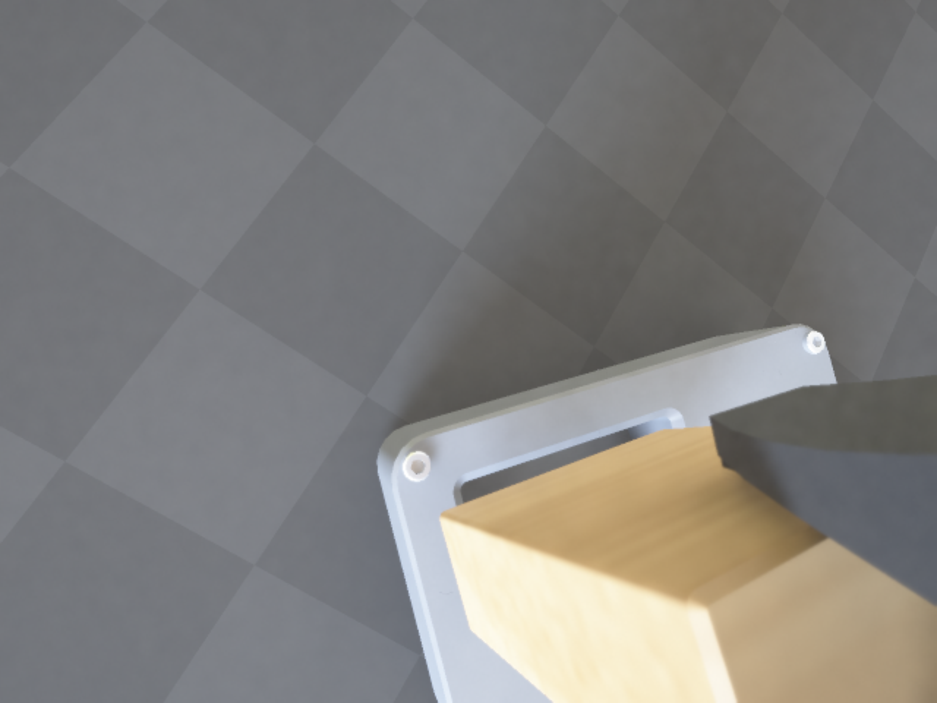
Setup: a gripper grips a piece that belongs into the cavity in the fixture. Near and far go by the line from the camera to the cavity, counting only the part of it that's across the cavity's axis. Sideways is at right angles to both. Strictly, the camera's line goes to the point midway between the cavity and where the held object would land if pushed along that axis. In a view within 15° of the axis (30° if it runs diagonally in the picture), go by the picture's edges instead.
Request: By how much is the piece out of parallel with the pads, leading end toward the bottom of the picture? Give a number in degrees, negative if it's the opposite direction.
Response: 8
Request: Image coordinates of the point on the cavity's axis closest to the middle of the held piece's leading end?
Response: (618, 508)
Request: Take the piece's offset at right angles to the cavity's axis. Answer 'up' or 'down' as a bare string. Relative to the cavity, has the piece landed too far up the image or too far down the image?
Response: down
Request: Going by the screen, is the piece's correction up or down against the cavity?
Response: The correction is up on the screen.
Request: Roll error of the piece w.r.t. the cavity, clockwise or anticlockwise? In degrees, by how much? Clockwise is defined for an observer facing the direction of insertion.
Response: 0°
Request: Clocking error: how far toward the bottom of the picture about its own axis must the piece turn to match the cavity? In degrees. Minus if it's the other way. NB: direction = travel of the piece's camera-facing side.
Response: 0
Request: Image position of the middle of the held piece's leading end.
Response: (576, 519)
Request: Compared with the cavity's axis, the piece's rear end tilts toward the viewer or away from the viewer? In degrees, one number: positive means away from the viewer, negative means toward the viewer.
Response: 1
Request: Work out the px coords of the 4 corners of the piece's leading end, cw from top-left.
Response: (442, 516), (660, 433), (689, 523), (473, 625)
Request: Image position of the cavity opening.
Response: (587, 497)
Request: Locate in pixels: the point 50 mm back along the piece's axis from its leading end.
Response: (850, 576)
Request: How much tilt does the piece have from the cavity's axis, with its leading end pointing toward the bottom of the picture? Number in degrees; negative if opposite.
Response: 7
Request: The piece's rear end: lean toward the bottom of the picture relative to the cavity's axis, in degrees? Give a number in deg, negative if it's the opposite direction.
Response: -7
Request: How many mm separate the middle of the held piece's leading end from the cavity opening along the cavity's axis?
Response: 11.8 mm
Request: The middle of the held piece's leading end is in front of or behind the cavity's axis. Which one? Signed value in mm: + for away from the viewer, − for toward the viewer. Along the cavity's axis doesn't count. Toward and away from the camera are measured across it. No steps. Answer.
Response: -7.4
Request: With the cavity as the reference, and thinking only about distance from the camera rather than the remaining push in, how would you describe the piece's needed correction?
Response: Further from the camera
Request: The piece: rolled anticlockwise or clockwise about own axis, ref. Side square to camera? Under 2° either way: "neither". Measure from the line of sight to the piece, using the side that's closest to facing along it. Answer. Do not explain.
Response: anticlockwise
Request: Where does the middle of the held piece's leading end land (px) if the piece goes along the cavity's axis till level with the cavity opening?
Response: (549, 507)
